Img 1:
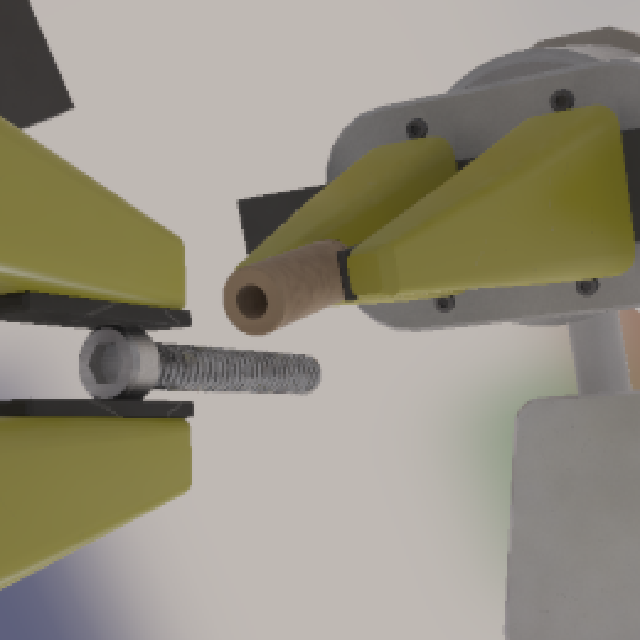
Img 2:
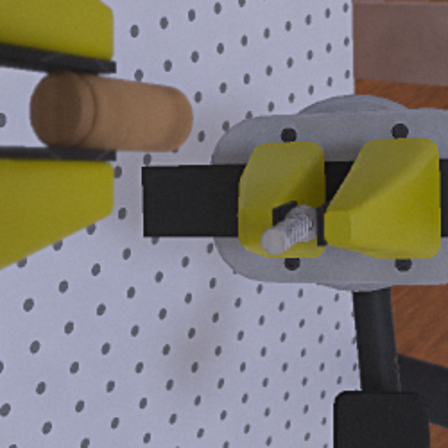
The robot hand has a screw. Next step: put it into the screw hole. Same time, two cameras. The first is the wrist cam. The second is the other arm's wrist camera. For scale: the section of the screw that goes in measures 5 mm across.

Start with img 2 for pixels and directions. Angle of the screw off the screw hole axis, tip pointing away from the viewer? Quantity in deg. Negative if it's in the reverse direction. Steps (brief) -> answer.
Tip at (274, 241)
30 mm back along its center line: (299, 226)
If it were straight, that would be at (337, 232)
The difference has a component of 36.1 px away from the viewer
At about 4.5 px/mm, that's 36.1 / 4.5 = 8.0 mm
Its back end leans asin(8.0 / 30) = 15° that way, so its tip points toward the viewer
Answer: -15
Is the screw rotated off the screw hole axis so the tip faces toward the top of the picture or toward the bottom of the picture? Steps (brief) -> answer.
Tip at (274, 241)
30 mm back along its center line: (299, 226)
If it were straight, that would be at (337, 232)
The difference has a component of 5.9 px toward the top of the picture
At about 4.8 px/mm, that's 5.9 / 4.8 = 1.2 mm
Its back end leans asin(1.2 / 30) = 2° that way, so its tip points toward the bottom of the picture
Answer: down
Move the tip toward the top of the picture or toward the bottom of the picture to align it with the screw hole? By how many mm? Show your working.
Tip at (274, 241), screw hole at (165, 119)
Gap along the axis ≈ 26.0 mm
Pushed straight in, it lands at (200, 252)
Its miss has a component of 133.9 px toward the bottom of the picture
Scale that way ≈ 6.37 px/mm
Offset = 133.9 / 6.37 = 21.0 mm
Answer: up, 21.0 mm
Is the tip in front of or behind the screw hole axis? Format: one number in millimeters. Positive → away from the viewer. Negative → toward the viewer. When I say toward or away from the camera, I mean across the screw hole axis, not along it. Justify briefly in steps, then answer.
Img 2: tip at (274, 241), screw hole at (165, 119)
Img 1: tip at (305, 374), screw hole at (252, 301)
Let g be the gap along the axis, d the offset away from img 2's camera, and s the offset downward in img 2
s ≈ 21.0 mm
In img 2 it looks 21.3 mm out along the axis: 0.54 g - 0.84 d + 0.11 s = 21.3
In img 1 it looks 10.6 mm across the axis (down is positive): -0.97 d + 0.24 s = 10.6
Solving: g = 26.3 mm, d = -5.7 mm
Answer: -5.7
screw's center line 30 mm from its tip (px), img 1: (156, 366)
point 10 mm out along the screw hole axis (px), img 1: (217, 315)
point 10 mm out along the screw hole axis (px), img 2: (197, 122)
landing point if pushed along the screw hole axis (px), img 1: (388, 330)
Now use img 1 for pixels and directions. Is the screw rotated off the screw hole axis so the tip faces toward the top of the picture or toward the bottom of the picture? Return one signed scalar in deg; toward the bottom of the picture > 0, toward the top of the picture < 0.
16
